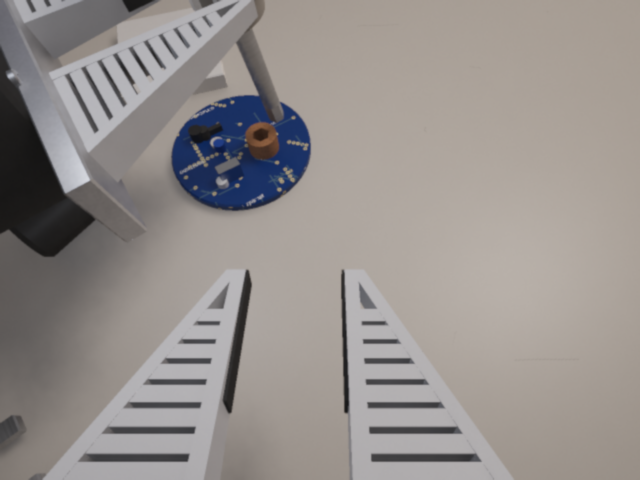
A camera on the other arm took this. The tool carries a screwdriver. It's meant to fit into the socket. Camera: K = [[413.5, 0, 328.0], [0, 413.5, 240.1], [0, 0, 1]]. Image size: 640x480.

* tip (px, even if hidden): (277, 116)
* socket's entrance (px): (260, 134)
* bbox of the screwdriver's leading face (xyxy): [271, 111, 282, 122]
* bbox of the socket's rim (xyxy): [253, 128, 268, 140]
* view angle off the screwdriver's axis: 38°
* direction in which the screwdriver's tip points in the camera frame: [0.13, 0.32, 0.94]
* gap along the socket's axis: 6.7 mm
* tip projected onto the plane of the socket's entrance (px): (279, 127)
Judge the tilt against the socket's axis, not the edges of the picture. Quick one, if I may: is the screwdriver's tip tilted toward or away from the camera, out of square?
Away
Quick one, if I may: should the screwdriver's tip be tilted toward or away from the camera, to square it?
Toward
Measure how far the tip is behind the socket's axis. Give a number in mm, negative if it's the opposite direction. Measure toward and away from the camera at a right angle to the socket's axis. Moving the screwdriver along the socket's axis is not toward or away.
1.7
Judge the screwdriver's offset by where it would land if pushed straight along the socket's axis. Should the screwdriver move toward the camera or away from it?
toward
